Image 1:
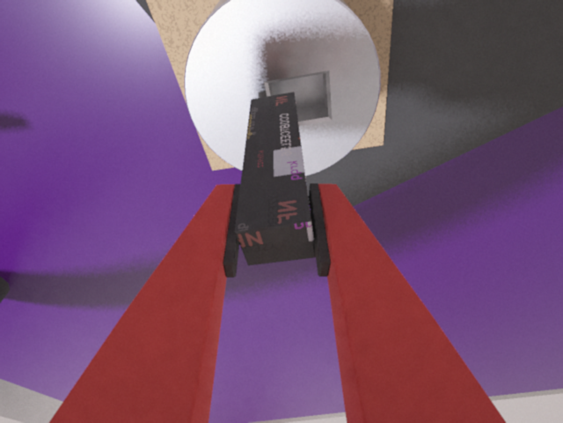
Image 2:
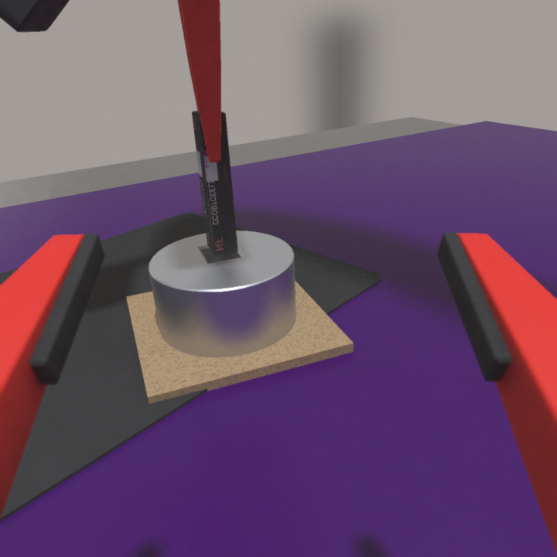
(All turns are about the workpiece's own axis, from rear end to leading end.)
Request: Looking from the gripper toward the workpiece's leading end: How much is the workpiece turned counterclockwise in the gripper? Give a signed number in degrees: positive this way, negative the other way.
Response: 9.8
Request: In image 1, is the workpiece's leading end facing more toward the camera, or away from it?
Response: Away
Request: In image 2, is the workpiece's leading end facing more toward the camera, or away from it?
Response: Away
